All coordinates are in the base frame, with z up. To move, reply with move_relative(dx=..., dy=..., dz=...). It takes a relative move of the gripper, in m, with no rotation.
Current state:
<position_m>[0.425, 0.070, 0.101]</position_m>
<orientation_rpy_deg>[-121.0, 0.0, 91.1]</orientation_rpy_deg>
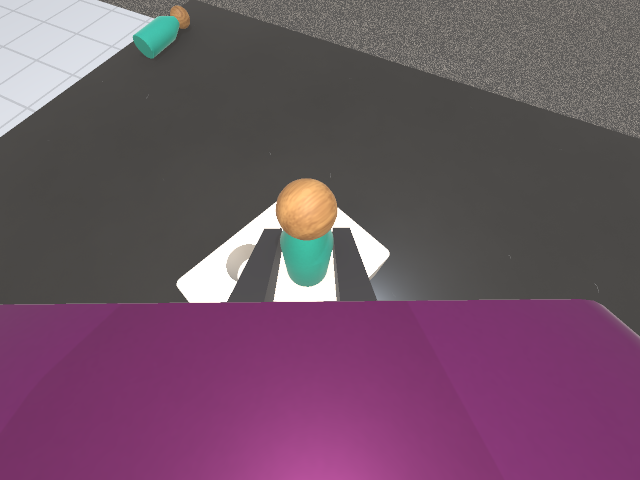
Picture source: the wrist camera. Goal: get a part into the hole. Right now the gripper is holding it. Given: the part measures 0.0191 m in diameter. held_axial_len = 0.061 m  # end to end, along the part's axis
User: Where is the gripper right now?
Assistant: [0.425, 0.070, 0.101]

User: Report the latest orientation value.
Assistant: [-121.0, 0.0, 91.1]

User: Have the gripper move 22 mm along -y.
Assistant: move_relative(dx=0.000, dy=-0.022, dz=0.000)
